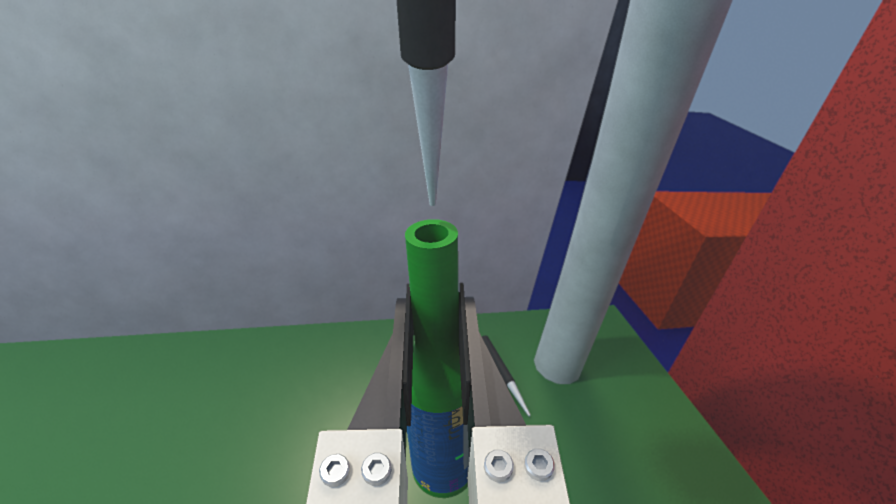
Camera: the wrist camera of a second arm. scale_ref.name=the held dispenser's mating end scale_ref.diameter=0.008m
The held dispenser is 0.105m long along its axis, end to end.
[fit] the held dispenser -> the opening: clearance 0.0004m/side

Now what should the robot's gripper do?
Tilt the held dispenser's rear end 14° away from the viewer, pivoting on its tip. Shift the held dispenser 0.7 mm to the left and 4.8 mm toward the viewer. Then guide it straight in.

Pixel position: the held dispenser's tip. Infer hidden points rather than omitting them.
(432, 203)

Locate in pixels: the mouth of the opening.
(431, 233)

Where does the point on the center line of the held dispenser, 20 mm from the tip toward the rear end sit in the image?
(430, 138)

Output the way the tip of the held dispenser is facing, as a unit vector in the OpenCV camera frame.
[0.00, 0.66, 0.75]

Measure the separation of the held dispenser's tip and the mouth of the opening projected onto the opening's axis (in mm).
5.8

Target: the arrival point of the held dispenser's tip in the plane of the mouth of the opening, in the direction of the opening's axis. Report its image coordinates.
(433, 223)

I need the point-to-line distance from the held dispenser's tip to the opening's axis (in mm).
4.8
